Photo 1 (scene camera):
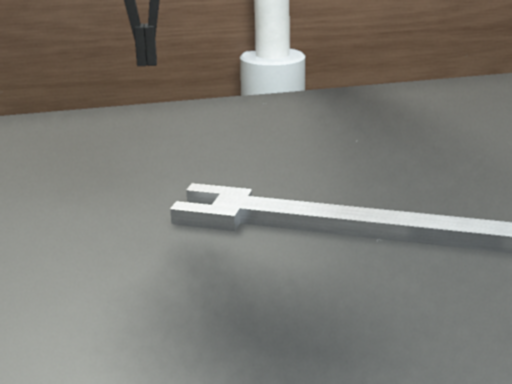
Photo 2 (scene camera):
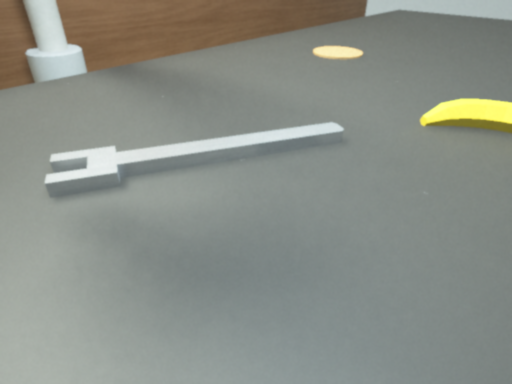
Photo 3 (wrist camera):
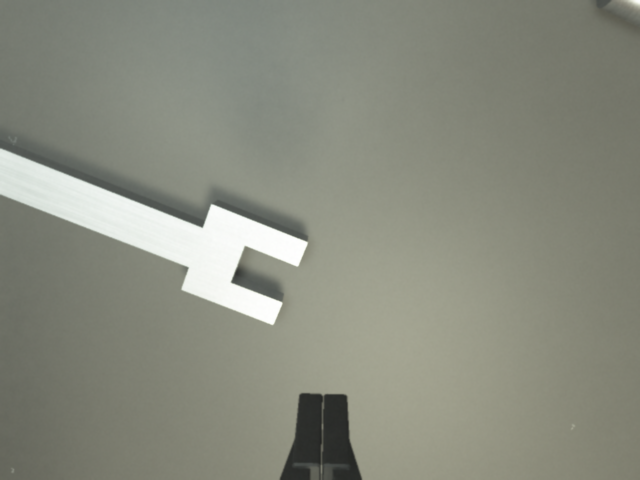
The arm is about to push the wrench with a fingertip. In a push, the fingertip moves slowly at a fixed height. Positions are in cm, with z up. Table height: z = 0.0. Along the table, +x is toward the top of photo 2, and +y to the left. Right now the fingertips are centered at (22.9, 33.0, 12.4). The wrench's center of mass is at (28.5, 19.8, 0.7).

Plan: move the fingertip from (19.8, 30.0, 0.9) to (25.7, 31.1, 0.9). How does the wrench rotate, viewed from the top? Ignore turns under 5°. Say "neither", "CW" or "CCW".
CW
